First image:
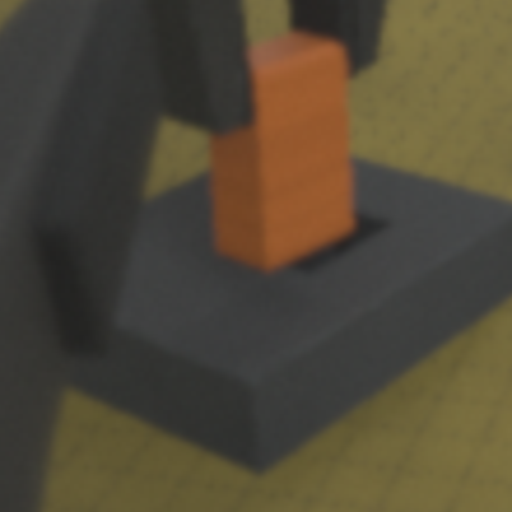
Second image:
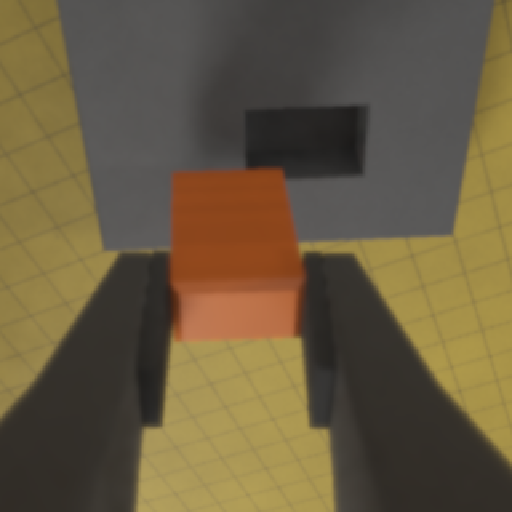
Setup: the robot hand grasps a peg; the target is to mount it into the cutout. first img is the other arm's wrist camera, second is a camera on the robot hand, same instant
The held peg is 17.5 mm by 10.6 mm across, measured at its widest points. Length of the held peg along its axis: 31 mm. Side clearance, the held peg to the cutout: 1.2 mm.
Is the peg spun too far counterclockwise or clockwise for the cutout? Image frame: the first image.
Clockwise
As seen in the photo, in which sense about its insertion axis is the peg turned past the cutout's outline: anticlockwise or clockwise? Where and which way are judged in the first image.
clockwise
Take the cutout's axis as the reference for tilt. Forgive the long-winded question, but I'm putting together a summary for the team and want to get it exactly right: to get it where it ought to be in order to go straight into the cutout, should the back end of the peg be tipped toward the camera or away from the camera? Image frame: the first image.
Toward
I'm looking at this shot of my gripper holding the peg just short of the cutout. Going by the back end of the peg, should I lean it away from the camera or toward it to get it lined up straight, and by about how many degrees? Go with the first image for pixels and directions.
Toward the camera, 2°
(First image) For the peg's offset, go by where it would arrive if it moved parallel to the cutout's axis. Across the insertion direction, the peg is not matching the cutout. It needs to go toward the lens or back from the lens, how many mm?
Back from the lens, 13 mm.
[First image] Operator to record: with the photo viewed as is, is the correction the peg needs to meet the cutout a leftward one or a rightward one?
Rightward
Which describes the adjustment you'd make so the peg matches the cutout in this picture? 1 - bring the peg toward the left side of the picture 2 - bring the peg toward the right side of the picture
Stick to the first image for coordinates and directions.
2
